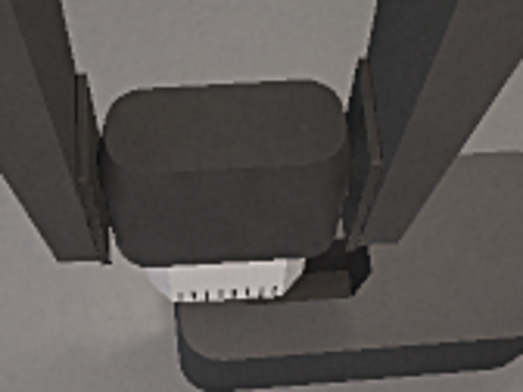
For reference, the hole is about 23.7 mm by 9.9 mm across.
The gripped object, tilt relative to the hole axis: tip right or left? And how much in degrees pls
Right, 4 deg
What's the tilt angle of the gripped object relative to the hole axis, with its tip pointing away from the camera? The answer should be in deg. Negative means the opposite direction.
-3
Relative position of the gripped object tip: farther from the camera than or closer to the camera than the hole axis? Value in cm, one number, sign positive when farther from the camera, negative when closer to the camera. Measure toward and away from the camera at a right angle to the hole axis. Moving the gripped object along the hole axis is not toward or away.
-0.47
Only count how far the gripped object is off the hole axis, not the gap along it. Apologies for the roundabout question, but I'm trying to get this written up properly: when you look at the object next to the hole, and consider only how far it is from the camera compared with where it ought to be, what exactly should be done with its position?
Move it farther from the camera
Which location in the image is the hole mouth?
(296, 271)
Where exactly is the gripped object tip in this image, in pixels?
(225, 271)
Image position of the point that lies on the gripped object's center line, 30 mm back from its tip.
(225, 164)
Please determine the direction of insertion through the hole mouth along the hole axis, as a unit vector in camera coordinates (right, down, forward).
[-0.06, 0.21, 0.98]
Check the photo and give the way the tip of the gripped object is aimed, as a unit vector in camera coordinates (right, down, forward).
[0.00, 0.28, 0.96]
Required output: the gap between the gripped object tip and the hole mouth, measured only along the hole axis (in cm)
0.41 cm
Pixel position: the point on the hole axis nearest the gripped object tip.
(300, 261)
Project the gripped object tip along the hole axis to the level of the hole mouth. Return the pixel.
(223, 280)
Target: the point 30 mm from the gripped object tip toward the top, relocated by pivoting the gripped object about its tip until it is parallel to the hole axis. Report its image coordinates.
(240, 181)
